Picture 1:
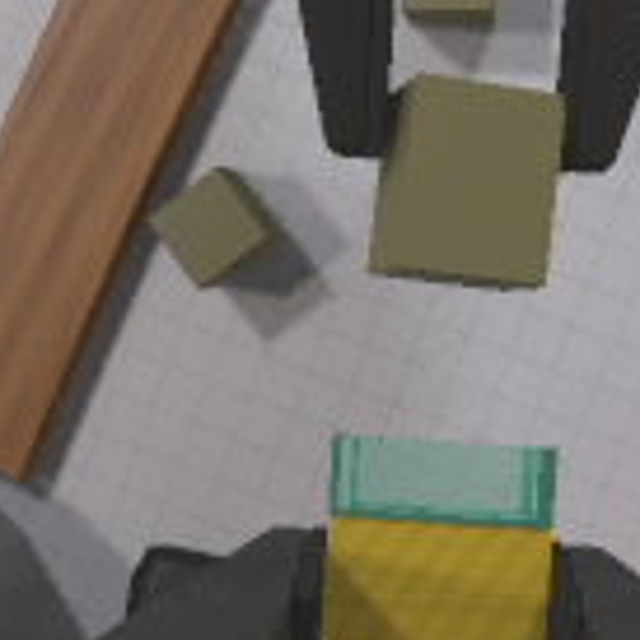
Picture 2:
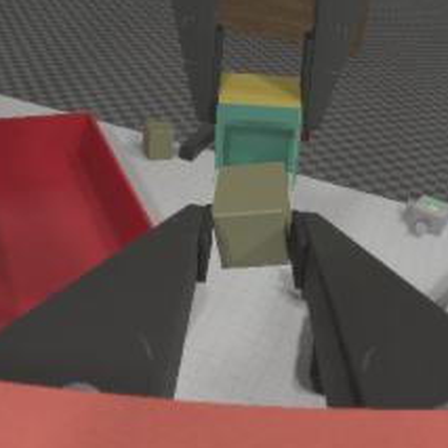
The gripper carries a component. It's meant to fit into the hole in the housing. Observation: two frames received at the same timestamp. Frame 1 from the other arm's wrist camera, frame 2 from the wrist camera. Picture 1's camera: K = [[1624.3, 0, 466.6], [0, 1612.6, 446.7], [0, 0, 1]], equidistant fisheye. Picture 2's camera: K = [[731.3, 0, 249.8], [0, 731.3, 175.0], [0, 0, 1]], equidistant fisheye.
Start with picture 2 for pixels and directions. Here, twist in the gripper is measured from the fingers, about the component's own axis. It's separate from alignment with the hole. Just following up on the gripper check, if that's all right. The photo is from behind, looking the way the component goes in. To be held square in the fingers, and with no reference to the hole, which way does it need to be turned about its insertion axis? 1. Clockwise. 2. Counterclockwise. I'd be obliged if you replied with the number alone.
1
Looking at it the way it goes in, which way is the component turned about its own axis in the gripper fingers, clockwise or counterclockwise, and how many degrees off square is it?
12° counterclockwise
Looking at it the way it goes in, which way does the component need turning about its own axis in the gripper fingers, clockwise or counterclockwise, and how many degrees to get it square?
12° clockwise
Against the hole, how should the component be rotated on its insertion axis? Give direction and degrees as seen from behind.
Clockwise 12°
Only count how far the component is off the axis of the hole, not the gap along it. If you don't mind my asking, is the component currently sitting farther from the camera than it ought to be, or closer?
closer
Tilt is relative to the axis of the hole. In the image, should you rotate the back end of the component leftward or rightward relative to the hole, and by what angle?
Rightward, 2°
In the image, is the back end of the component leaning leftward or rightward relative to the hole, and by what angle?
Leftward, 2°
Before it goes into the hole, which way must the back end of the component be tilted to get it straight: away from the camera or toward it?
The back end must be tilted 3° away from the camera.
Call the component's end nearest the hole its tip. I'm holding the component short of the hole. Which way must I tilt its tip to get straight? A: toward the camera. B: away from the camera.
A
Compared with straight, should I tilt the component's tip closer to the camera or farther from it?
Closer to the camera.
